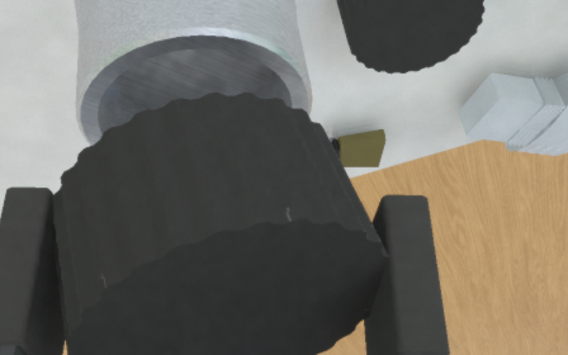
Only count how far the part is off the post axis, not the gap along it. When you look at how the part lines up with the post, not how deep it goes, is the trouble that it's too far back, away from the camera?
Yes

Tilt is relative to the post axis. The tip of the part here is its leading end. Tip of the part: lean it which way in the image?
Right

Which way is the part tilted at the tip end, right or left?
Left

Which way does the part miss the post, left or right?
left

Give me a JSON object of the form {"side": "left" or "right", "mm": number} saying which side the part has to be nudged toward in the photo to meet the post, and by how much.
{"side": "right", "mm": 1.0}

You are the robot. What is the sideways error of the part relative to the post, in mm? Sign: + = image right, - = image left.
-1.0 mm

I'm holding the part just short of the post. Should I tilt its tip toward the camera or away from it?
Toward the camera.

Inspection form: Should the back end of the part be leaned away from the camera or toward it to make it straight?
The back end should be leaned 5° away from the camera.

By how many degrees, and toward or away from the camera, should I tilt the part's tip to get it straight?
5 degrees, toward the camera.
